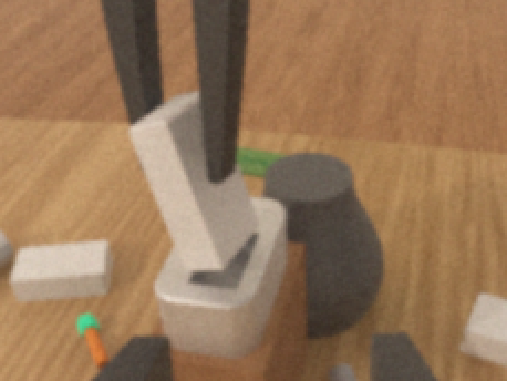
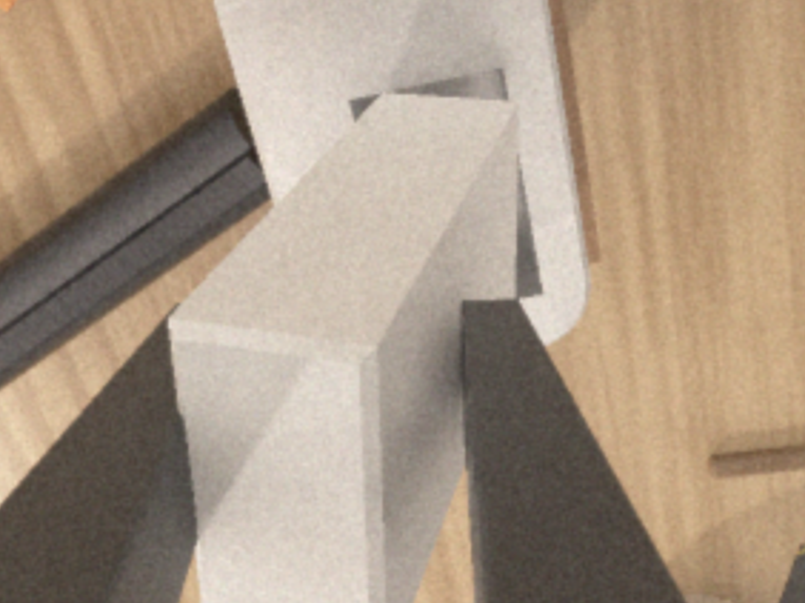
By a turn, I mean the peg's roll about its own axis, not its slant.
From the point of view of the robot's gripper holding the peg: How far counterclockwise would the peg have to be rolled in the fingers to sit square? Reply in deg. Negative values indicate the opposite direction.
0.2

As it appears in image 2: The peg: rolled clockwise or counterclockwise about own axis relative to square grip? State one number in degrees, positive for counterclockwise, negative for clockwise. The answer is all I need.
-0.2
